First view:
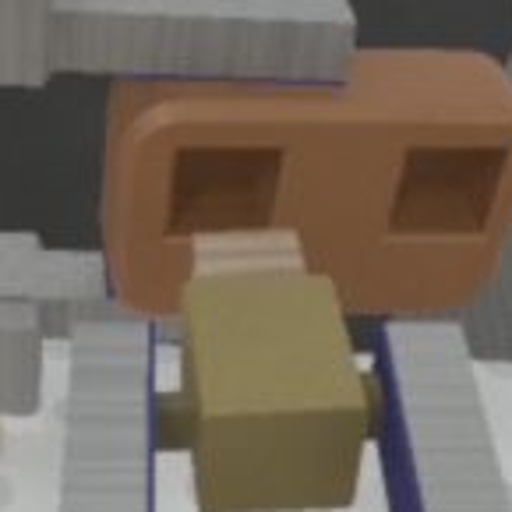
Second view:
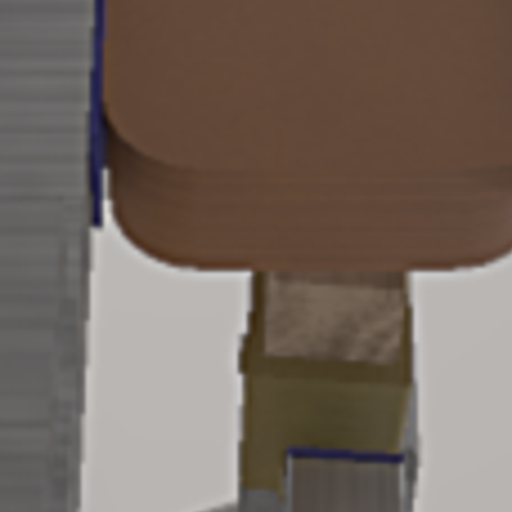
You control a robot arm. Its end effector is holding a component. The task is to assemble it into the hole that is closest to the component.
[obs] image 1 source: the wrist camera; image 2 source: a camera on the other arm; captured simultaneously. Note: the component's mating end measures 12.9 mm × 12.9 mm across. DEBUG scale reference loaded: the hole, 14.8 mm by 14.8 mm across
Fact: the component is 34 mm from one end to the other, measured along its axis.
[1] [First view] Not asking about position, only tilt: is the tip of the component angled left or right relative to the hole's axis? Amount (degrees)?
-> 3° right

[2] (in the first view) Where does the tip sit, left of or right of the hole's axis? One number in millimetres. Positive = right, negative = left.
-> -0.7

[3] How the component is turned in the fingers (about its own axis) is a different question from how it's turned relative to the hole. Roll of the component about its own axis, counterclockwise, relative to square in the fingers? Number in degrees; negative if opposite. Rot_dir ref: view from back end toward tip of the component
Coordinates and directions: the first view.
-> 0

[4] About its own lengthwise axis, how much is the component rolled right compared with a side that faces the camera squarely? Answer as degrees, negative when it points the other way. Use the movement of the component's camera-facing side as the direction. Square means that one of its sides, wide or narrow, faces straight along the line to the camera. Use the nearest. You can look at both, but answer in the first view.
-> 12

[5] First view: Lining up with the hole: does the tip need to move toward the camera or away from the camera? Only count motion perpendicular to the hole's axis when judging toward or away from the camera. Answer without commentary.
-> Toward

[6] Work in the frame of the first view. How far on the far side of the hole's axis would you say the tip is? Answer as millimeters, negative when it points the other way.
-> 1.5

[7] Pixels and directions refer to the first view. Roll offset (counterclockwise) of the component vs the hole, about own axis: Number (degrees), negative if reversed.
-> 5

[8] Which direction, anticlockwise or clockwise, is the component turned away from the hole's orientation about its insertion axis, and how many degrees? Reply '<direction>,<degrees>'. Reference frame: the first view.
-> anticlockwise,5

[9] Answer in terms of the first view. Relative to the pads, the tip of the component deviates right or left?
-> Left
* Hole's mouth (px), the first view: (225, 196)
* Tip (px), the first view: (240, 269)
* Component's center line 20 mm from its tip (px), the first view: (262, 376)
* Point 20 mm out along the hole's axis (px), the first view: (252, 290)
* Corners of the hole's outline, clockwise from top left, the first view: (177, 150), (286, 150), (270, 239), (167, 240)
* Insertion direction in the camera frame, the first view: [-0.13, -0.68, 0.72]
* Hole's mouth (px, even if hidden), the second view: (367, 143)
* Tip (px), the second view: (338, 232)
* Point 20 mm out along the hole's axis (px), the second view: (350, 267)
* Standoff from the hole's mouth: 13.9 mm
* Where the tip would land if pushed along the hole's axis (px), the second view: (349, 145)
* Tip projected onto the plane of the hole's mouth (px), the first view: (223, 206)

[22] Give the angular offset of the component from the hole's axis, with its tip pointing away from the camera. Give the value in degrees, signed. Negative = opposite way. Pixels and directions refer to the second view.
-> 3

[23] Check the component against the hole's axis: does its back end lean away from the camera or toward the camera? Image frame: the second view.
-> Toward
